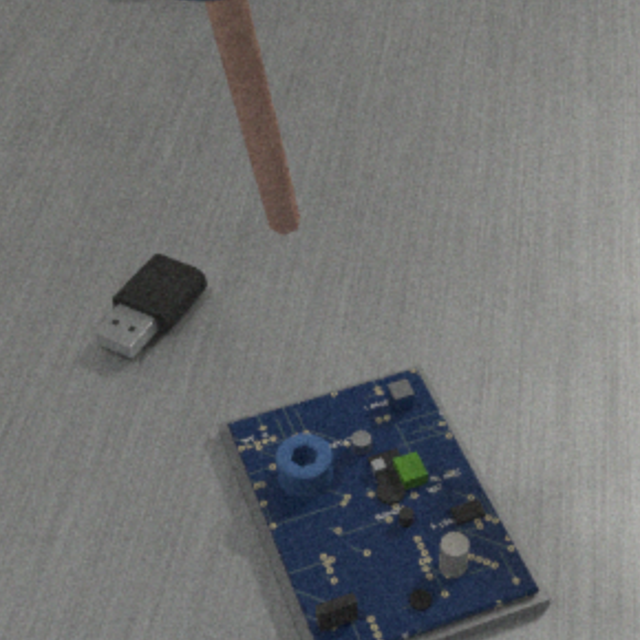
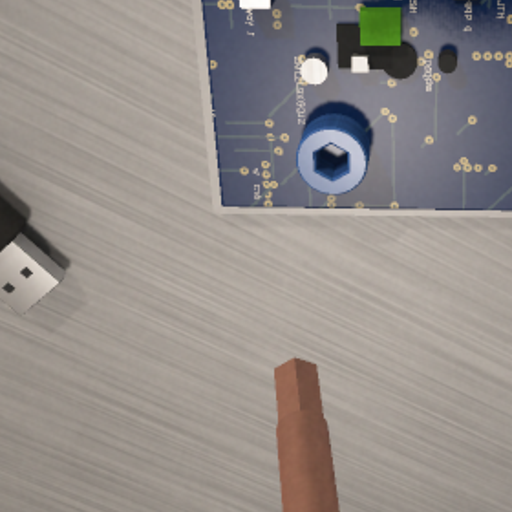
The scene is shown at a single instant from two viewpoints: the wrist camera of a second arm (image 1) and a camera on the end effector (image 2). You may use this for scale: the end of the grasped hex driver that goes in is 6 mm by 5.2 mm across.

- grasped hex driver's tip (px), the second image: (296, 374)
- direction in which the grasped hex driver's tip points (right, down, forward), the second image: [-0.22, -0.61, 0.76]
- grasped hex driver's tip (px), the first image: (285, 223)
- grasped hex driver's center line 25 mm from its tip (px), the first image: (261, 133)
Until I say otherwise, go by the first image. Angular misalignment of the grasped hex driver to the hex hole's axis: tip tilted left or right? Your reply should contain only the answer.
right
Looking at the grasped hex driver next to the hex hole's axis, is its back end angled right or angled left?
left
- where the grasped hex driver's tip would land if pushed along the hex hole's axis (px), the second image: (346, 167)
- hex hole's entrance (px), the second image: (331, 162)
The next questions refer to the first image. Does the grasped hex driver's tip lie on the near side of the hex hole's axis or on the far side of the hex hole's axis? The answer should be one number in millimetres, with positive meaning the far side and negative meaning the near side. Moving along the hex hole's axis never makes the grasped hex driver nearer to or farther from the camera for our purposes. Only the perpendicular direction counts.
-2.8
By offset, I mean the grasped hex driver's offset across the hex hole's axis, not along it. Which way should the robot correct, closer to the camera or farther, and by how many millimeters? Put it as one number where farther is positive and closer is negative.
+2.8 mm
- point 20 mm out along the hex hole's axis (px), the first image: (299, 399)
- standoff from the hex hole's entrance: 72.9 mm
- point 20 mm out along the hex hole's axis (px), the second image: (319, 203)
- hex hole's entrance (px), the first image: (303, 454)
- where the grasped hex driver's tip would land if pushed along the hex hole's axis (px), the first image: (303, 464)
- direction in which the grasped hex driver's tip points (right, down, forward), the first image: [0.09, 0.43, 0.90]
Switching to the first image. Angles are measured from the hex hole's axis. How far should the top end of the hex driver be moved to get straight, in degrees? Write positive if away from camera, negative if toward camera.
+13°
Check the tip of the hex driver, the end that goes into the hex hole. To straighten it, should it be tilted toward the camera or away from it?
Toward the camera
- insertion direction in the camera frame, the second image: [-0.05, -0.48, 0.88]
